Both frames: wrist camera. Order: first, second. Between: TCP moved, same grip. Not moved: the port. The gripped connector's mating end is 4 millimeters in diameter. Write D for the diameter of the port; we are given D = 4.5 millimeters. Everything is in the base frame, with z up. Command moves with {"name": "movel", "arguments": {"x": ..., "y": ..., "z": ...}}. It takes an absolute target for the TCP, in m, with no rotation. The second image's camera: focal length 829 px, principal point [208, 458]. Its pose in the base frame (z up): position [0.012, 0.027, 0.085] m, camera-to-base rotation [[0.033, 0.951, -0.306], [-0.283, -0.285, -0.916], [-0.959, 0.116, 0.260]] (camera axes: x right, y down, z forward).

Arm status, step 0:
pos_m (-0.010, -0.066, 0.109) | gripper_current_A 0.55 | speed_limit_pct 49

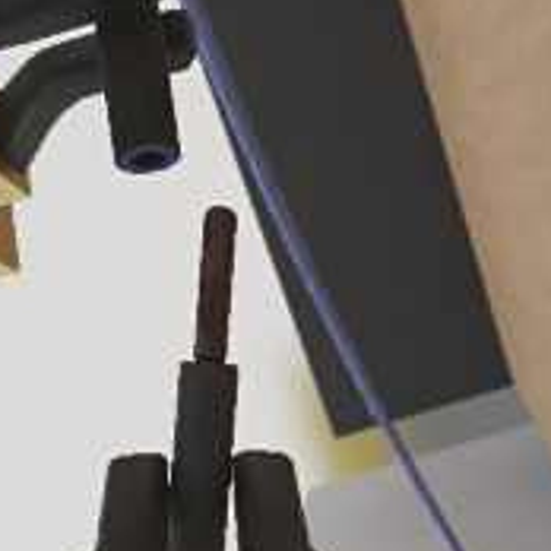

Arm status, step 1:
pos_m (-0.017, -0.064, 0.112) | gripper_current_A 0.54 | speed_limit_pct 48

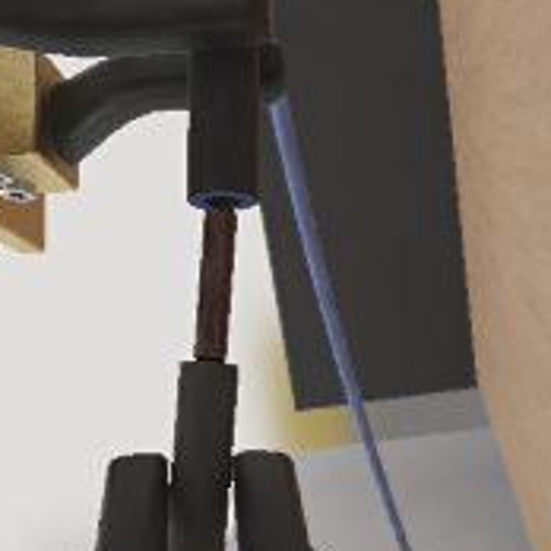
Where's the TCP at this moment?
(-0.017, -0.064, 0.112)
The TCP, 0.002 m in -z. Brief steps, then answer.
Now at (-0.017, -0.064, 0.112)
Move by (0.000, 0.000, -0.002)
x: -0.017 + 0.000 = -0.017
y: -0.064 + 0.000 = -0.064
z: 0.112 - 0.002 = 0.110
=> {"name": "movel", "arguments": {"x": -0.017, "y": -0.064, "z": 0.110}}
